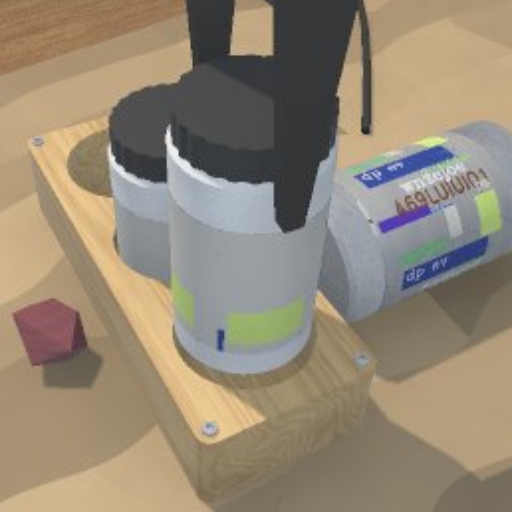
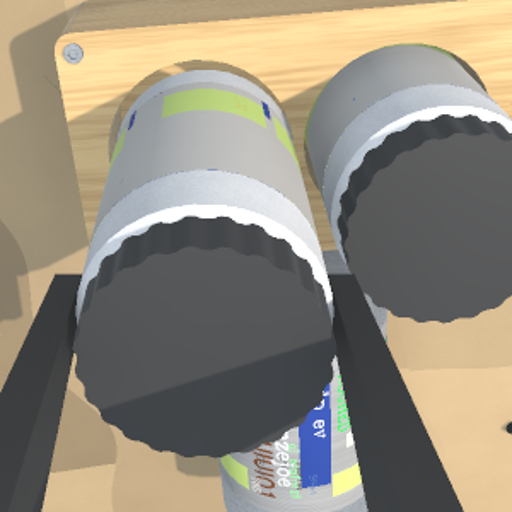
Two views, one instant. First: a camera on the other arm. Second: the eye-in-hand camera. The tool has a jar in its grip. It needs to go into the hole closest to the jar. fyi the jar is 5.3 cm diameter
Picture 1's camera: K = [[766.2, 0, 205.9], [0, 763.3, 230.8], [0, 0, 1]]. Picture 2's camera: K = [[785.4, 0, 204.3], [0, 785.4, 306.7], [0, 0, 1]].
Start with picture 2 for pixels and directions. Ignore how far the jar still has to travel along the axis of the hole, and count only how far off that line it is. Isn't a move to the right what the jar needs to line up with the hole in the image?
No

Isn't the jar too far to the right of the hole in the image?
Yes

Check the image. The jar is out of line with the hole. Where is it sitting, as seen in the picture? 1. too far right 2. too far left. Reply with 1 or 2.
1
